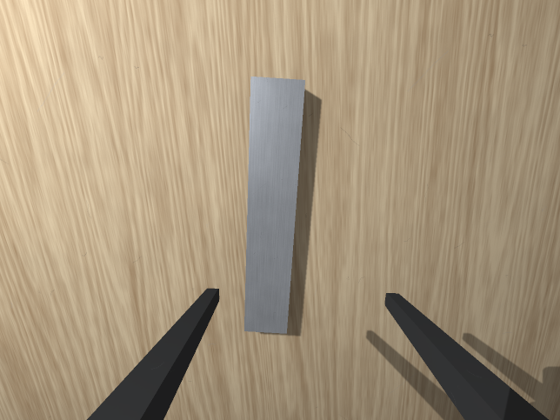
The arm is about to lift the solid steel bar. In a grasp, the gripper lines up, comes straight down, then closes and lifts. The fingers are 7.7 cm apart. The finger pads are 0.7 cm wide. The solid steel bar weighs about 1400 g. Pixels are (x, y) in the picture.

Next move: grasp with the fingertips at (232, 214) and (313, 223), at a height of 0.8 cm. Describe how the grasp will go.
It's held firmly, and lifts cleanly.
